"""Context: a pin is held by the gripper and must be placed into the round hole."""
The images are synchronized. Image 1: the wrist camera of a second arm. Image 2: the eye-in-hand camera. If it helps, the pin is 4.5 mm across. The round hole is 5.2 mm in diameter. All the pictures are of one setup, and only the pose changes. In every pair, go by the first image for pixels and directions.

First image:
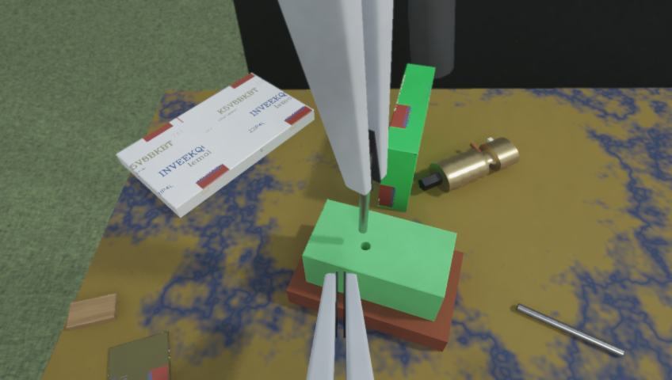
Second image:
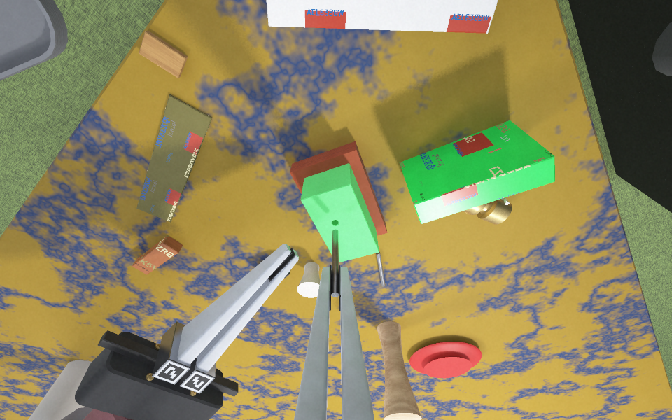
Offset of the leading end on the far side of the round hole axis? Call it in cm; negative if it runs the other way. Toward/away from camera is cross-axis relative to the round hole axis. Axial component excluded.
0.14
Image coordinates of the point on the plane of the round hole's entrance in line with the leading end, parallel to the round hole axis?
[362, 242]

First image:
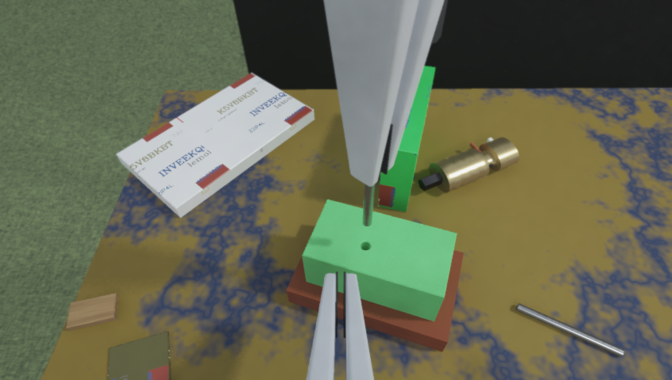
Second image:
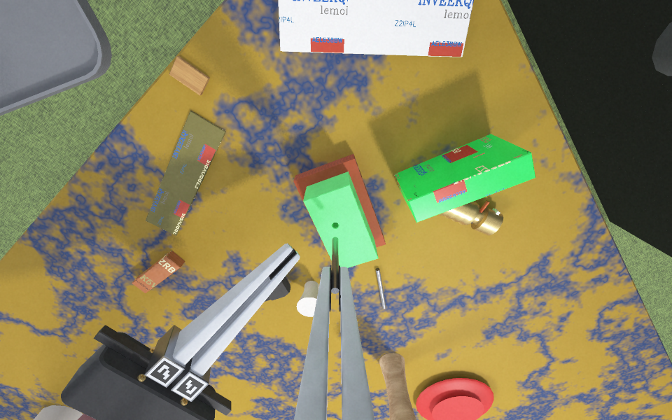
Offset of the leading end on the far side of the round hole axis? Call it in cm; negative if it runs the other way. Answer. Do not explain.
0.00
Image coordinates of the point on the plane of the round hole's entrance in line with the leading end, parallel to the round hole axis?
[365, 245]

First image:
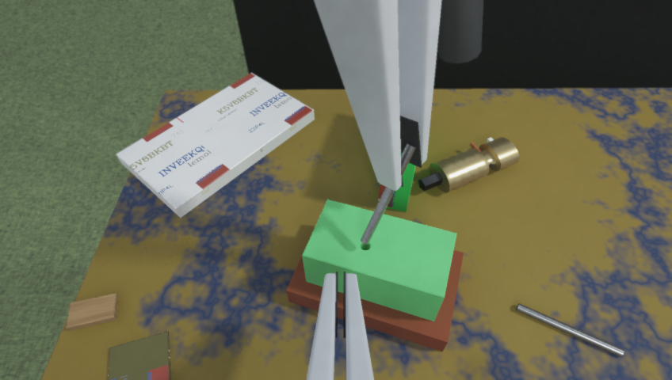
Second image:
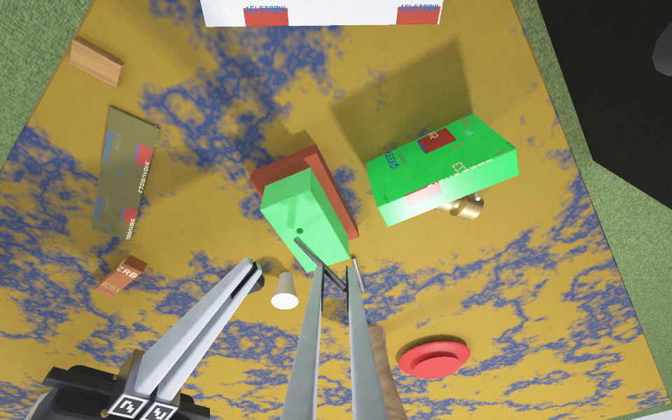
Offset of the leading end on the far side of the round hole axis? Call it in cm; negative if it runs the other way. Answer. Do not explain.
-0.23
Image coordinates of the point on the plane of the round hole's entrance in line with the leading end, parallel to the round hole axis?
[364, 249]
